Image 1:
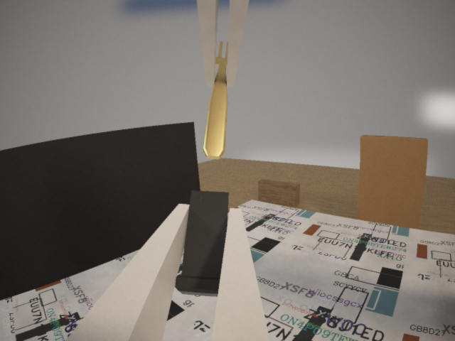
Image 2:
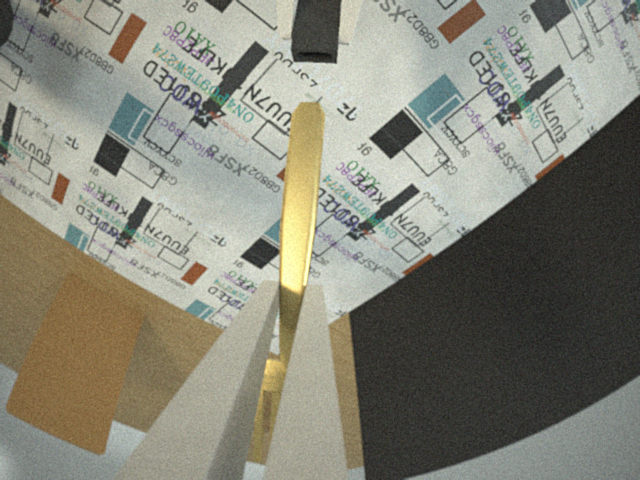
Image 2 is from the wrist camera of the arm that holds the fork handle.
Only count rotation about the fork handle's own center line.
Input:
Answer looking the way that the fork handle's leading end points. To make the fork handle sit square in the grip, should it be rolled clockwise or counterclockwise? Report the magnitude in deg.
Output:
7° clockwise
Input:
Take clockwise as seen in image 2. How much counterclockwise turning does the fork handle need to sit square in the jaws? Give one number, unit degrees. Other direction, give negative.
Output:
-7
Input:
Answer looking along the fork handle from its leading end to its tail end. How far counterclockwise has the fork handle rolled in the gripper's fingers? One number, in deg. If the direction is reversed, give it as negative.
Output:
-7
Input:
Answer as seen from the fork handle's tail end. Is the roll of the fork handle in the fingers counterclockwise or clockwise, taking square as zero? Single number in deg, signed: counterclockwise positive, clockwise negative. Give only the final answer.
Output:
7
